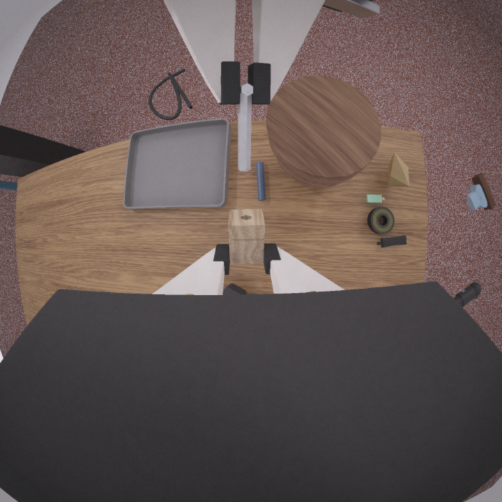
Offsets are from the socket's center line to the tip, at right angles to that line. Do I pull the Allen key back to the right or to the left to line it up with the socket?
right
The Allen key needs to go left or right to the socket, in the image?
Right
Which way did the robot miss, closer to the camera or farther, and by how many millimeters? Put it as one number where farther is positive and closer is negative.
-7.3 mm
